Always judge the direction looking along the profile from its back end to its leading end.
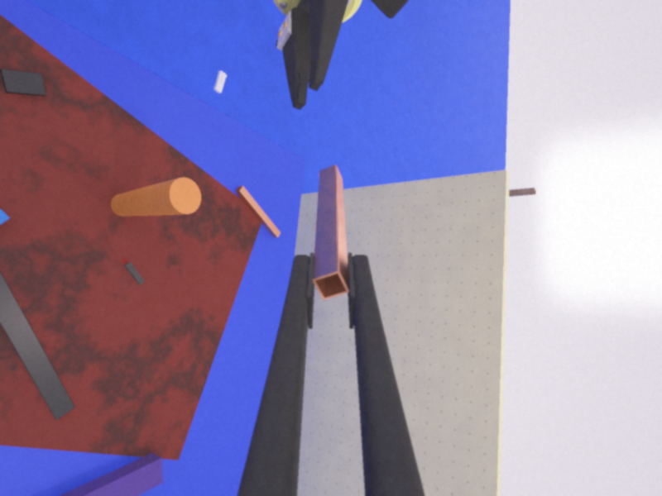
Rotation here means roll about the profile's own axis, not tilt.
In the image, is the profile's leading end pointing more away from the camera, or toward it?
Away
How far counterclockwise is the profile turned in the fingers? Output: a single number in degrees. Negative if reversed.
+22
